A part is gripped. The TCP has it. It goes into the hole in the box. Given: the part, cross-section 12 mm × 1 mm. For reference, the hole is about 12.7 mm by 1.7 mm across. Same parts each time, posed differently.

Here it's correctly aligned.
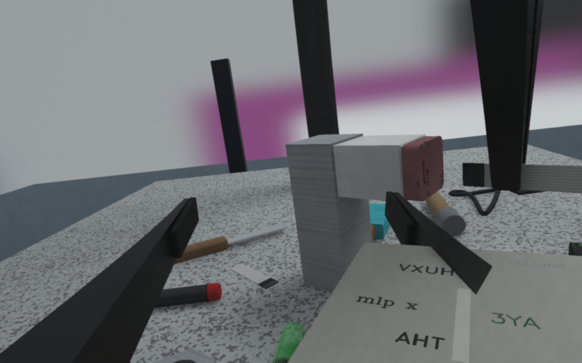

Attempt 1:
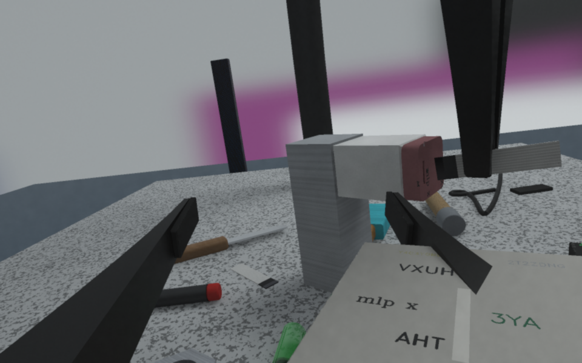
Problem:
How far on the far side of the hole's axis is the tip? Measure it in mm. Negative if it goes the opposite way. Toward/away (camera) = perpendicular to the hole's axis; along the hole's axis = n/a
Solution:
-4.5
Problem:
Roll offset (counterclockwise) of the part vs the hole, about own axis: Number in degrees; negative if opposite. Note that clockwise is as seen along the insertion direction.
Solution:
0
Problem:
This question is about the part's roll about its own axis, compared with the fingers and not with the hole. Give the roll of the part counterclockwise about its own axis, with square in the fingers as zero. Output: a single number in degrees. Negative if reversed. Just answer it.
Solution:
1
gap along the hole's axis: 8.0 mm

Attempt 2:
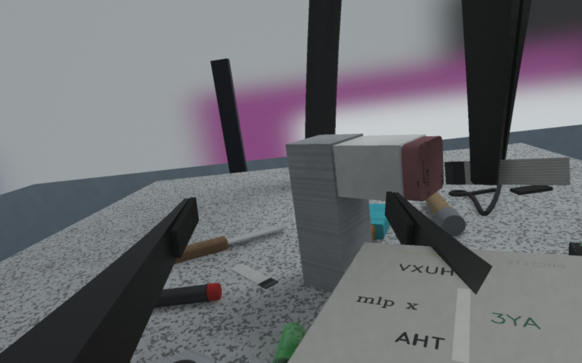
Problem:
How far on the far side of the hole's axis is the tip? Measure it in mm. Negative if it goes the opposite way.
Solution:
2.2
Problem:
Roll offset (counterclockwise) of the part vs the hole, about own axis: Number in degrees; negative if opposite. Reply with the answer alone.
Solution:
-5
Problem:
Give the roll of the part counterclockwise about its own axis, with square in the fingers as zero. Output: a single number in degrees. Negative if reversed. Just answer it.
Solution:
8
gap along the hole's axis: 10.6 mm
